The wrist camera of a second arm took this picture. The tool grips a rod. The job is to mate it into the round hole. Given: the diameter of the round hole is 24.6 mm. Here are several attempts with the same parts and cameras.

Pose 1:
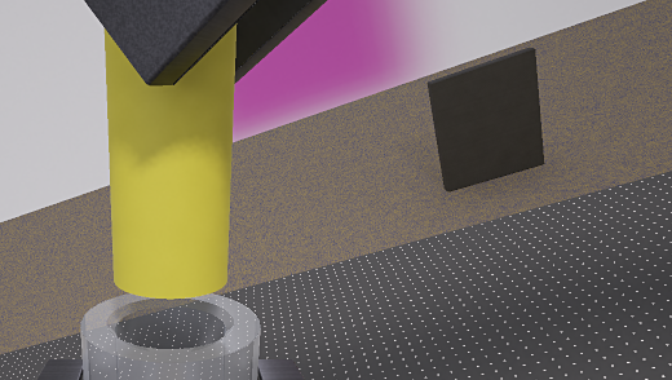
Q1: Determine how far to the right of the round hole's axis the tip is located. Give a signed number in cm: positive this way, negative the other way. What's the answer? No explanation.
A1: 0.00
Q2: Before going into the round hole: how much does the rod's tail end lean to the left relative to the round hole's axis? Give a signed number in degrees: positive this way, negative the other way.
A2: 0
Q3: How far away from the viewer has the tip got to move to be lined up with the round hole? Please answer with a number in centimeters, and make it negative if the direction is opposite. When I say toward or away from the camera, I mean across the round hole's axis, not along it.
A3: 0.00
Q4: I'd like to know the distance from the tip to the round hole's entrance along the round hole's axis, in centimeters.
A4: 0.99

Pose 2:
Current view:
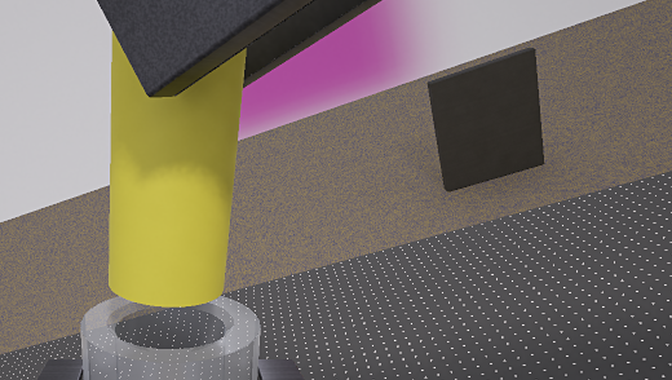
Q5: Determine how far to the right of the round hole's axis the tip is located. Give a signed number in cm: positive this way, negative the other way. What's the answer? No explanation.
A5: -0.09
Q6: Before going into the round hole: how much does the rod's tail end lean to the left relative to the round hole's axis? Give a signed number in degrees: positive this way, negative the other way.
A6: -3
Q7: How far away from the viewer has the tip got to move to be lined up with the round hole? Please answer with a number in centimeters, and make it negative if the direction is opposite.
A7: +0.21
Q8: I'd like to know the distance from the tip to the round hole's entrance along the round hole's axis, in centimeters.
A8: 0.93

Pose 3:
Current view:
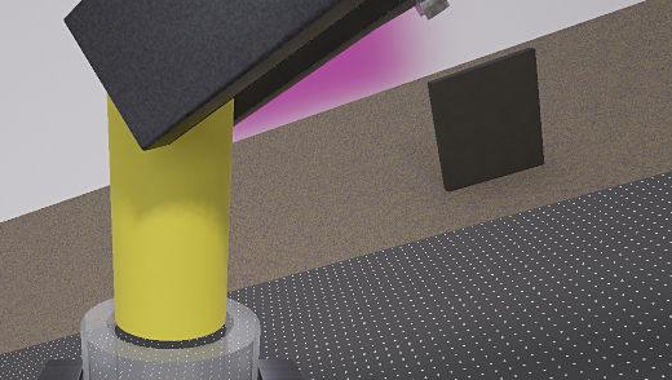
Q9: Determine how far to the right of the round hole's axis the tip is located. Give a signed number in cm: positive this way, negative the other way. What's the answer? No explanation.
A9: 0.00
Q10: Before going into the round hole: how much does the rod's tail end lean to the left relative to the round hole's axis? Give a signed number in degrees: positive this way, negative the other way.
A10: 0
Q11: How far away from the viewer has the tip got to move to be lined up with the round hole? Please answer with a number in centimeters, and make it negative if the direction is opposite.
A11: 0.00
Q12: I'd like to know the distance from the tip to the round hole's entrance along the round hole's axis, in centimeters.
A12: 0.09

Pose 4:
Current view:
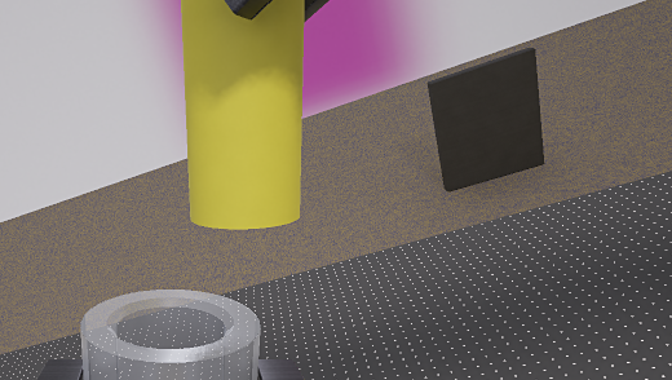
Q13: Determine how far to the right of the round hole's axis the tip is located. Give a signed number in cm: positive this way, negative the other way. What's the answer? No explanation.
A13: +1.59
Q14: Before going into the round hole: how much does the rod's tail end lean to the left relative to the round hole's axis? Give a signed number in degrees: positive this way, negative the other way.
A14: +3
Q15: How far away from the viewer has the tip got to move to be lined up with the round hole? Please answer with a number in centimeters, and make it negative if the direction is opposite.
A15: -1.12
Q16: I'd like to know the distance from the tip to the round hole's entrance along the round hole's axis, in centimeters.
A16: 2.11
